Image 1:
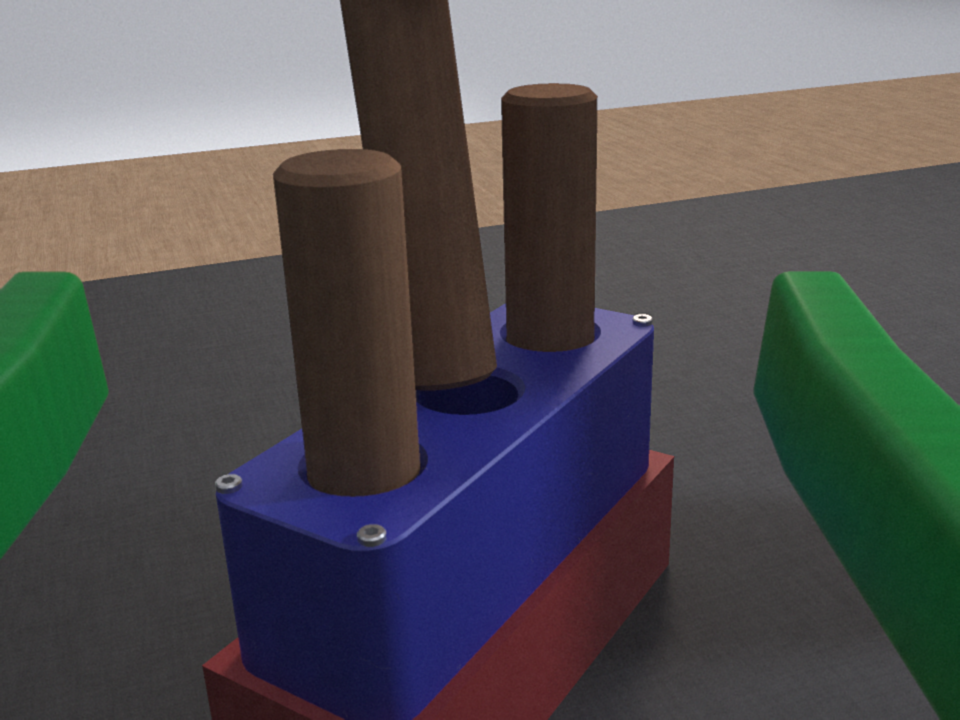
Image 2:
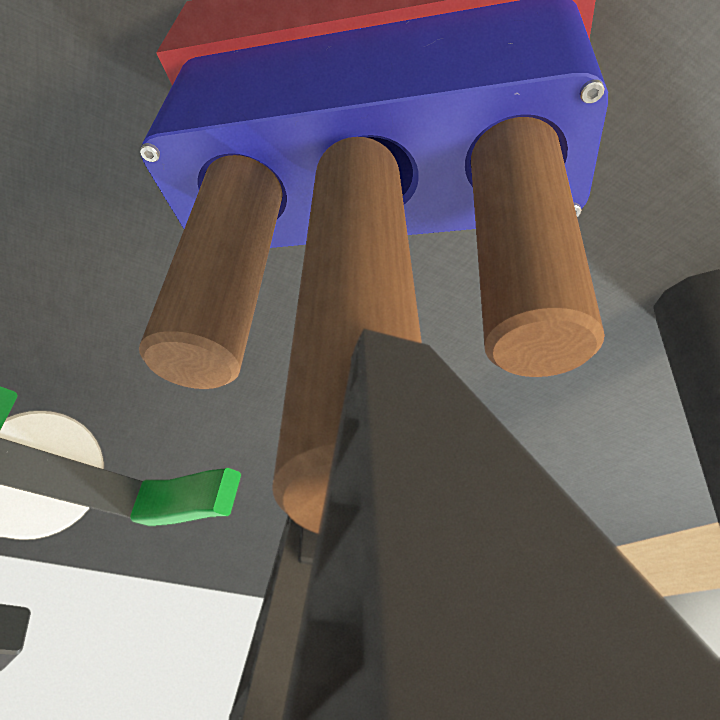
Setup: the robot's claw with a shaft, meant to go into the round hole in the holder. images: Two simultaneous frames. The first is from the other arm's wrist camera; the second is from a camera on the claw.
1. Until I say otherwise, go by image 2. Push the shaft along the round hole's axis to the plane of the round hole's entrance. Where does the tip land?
(358, 169)
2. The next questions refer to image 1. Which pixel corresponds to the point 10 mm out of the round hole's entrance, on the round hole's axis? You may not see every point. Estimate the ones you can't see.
(467, 356)
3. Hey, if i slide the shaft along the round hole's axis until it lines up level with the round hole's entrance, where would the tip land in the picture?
(449, 391)
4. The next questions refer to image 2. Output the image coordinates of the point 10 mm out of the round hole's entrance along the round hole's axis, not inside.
(369, 196)
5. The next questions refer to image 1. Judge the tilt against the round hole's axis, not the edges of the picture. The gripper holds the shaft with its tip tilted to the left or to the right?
The tip is tilted to the right.
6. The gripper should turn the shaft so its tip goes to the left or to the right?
So the tip goes to the left.
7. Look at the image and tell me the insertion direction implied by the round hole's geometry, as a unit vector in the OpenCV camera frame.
[0.03, 0.91, 0.40]
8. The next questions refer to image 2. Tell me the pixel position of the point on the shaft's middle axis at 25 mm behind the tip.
(357, 212)
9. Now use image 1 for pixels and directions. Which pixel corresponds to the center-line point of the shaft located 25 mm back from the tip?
(436, 292)
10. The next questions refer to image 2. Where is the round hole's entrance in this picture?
(371, 177)
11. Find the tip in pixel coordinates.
(357, 176)
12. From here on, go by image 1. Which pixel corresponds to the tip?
(448, 378)
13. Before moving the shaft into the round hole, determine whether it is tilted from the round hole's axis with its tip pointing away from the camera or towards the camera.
towards
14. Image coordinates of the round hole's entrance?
(468, 388)
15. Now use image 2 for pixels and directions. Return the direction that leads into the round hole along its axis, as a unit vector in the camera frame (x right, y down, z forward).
[0.08, -0.82, 0.56]
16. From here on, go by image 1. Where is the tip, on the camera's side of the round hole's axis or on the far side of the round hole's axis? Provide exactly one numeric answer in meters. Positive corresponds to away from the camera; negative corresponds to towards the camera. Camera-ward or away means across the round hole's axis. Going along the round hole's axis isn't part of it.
-0.0010
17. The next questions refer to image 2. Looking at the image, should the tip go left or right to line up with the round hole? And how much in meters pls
0.0049 m right
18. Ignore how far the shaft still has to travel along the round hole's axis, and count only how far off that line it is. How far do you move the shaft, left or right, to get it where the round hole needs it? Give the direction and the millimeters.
4.9 mm right
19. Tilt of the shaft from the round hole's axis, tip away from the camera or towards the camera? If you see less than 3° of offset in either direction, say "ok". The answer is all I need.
away
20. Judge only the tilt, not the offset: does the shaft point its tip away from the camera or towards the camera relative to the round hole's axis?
away
